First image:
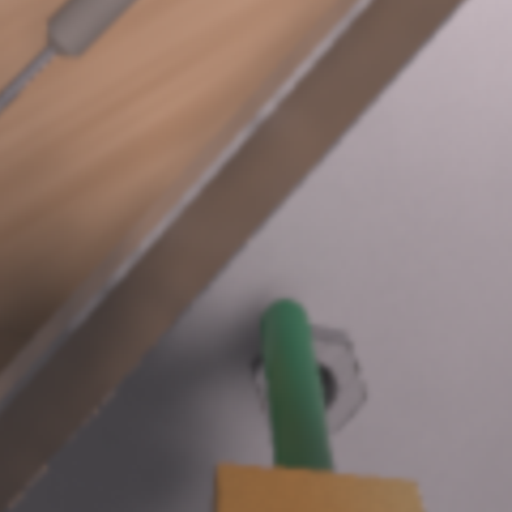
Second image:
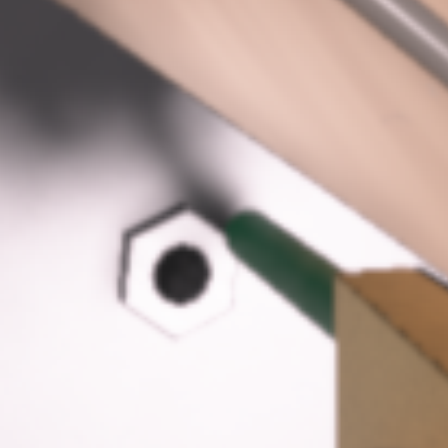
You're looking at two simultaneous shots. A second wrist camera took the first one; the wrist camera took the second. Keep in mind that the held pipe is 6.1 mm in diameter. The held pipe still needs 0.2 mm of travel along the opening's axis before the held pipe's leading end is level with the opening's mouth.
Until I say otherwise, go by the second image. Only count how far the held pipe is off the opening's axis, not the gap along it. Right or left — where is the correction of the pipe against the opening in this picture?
Left

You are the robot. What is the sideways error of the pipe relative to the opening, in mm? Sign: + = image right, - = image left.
+7.7 mm

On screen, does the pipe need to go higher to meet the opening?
No

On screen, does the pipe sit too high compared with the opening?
Yes

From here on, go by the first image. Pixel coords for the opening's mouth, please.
x=309, y=388

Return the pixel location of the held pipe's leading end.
x=285, y=323

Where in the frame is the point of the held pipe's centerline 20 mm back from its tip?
x=295, y=404

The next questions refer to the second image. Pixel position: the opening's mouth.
x=182, y=274

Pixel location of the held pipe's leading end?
x=249, y=235

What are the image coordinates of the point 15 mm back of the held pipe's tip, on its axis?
x=294, y=270

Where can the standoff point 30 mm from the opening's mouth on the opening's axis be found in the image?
x=262, y=356

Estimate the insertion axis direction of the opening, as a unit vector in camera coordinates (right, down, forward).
[-0.23, 0.00, 0.97]

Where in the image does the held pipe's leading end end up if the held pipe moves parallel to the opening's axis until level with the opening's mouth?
x=249, y=235

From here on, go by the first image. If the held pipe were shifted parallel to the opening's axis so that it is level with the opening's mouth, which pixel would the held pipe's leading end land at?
x=285, y=322
